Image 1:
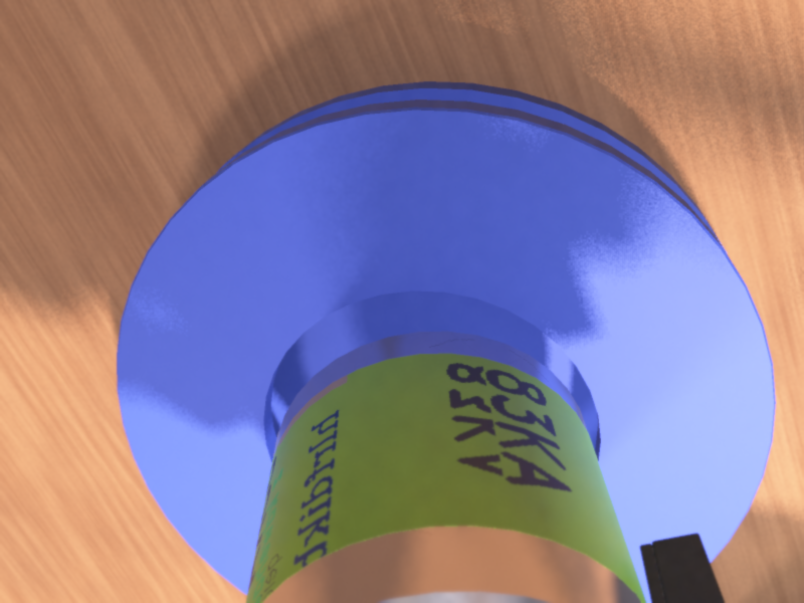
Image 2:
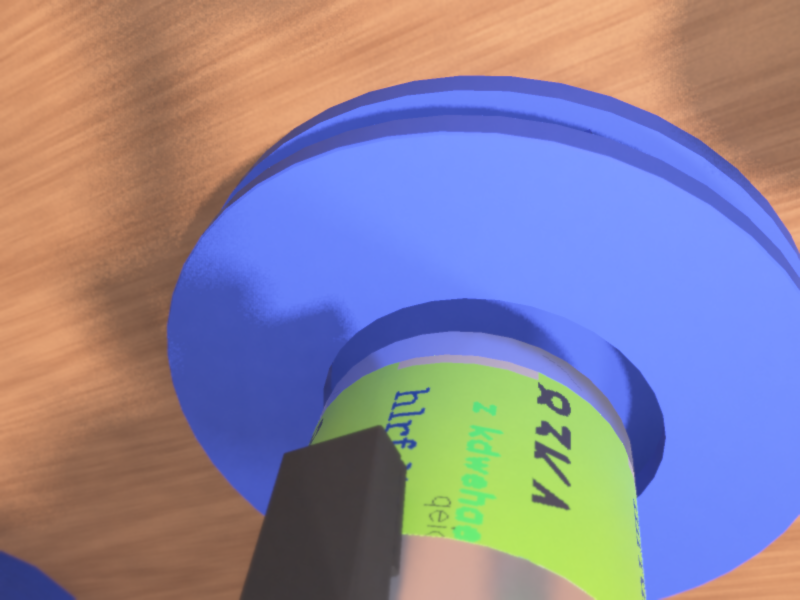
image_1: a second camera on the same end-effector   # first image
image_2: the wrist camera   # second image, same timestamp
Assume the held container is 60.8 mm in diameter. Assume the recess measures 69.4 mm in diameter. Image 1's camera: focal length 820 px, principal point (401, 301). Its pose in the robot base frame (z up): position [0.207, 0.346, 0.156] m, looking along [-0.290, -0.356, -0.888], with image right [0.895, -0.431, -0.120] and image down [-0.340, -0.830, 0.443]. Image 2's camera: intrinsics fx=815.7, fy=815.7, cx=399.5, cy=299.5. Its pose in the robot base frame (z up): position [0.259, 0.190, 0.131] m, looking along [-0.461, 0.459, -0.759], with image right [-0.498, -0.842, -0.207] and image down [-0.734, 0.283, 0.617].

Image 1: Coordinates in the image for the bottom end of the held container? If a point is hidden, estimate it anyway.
(431, 458)

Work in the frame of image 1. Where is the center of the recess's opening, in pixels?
(428, 442)

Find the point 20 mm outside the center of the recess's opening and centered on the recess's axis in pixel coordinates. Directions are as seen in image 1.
(418, 507)

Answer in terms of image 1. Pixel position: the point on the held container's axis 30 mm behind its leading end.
(440, 577)

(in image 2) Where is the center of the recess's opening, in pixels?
(487, 432)

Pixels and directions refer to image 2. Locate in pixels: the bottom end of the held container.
(471, 456)

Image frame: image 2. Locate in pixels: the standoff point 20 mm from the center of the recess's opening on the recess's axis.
(473, 512)

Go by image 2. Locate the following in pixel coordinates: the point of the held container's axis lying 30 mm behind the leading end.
(452, 577)

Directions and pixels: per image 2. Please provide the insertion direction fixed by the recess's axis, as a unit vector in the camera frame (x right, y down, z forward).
[0.21, -0.62, 0.76]

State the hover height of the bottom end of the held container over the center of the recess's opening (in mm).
7.9 mm

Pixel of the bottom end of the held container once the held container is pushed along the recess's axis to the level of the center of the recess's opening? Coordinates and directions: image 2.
(477, 426)

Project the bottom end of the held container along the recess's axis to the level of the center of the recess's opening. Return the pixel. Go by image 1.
(435, 435)

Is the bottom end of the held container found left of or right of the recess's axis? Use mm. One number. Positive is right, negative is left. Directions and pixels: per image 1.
+1.1

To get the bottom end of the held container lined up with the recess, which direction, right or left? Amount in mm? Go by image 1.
Left, 1.1 mm

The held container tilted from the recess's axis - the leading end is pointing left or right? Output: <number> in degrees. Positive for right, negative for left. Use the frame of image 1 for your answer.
-8

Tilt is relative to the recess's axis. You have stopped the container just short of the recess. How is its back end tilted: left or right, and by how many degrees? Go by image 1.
Right, 8°

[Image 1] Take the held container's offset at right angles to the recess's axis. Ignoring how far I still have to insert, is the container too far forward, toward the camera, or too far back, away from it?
It's too far forward.

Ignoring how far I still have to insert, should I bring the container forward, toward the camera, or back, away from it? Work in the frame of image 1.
I should bring it back.

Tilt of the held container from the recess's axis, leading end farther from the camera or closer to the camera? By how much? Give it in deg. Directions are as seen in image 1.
Closer, 2°

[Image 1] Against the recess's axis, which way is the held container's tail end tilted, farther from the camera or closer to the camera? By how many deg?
Farther, 2°

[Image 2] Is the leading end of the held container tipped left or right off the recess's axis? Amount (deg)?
Left, 1°
